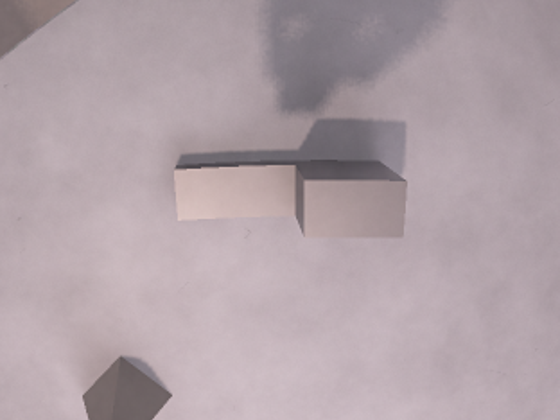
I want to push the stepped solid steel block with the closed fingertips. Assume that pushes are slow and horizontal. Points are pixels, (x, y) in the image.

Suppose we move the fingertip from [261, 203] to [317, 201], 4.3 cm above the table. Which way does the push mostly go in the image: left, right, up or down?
right

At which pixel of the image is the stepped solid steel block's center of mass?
[316, 193]

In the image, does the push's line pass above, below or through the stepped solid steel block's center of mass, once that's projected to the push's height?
Through it

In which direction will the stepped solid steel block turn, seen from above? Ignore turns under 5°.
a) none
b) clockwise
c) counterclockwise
a
